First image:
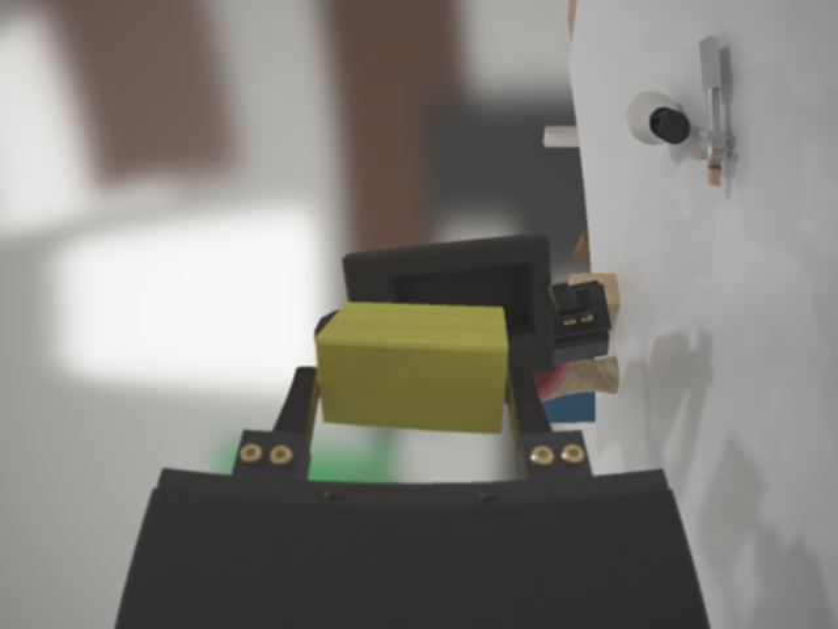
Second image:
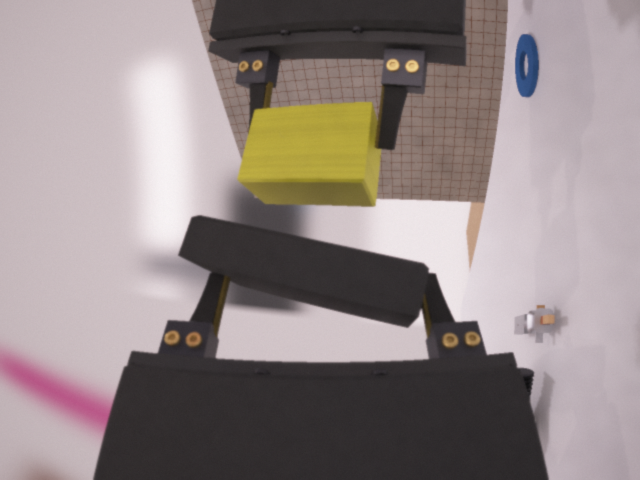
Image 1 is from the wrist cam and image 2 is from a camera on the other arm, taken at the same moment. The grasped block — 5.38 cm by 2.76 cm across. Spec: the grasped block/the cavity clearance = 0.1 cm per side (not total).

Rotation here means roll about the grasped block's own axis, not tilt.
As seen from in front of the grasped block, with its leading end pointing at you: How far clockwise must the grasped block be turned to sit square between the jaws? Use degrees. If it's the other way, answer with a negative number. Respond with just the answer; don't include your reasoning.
0
